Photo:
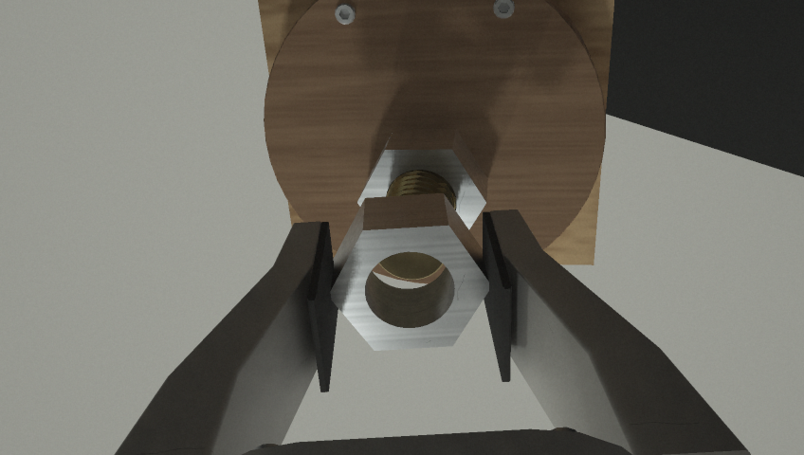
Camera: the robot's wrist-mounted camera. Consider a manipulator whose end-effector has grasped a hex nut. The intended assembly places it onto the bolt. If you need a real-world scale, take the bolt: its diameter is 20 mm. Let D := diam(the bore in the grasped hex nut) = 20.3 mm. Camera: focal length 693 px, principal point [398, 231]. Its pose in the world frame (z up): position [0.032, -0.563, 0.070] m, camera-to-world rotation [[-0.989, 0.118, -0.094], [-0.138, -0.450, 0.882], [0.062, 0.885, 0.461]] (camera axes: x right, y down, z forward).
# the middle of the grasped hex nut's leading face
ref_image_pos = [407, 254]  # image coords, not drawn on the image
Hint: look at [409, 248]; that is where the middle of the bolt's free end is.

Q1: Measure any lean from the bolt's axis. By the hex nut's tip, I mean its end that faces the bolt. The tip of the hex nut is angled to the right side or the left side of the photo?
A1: It is angled to the left side.

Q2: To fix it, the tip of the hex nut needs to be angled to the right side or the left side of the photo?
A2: It needs to be angled to the right side.

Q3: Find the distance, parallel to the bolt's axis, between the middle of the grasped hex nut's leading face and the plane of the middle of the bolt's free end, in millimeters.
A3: 2.9 mm

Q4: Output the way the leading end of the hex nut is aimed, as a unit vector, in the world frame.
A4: [-0.13, 0.99, 0.00]

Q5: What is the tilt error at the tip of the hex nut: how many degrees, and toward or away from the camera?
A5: 2° away from the camera

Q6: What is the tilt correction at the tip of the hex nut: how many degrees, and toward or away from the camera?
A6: 2° toward the camera

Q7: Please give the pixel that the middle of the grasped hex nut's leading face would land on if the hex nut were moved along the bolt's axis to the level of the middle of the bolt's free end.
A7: [409, 248]

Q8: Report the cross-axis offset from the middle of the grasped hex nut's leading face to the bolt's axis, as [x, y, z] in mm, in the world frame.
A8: [0.0, 0.0, 0.0]

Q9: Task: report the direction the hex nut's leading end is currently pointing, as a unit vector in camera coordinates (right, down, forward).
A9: [-0.01, -0.46, 0.89]

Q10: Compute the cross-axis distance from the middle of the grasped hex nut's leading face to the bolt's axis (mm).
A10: 0.0
